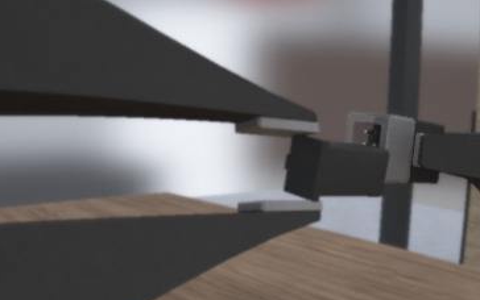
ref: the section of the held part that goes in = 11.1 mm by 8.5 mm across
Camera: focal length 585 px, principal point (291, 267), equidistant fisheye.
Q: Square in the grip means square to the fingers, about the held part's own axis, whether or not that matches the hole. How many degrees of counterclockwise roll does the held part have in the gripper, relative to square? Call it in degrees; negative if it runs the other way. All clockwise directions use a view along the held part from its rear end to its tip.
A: -17.3
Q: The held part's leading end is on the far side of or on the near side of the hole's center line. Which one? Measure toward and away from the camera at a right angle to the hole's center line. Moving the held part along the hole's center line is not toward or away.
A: near side
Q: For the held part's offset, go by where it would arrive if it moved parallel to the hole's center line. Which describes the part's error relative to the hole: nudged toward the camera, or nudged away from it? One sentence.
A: It's nudged toward the camera.
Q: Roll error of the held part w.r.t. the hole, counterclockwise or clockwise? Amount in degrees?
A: 5.7° clockwise
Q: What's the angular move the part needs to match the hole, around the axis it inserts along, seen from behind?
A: 5.7 degrees counterclockwise
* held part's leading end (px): (372, 170)
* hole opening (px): (365, 145)
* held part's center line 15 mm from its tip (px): (328, 168)
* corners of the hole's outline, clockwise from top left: (353, 121), (381, 123), (376, 171), (349, 166)
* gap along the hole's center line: 2.1 mm
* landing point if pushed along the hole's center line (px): (378, 170)
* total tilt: 0.0°
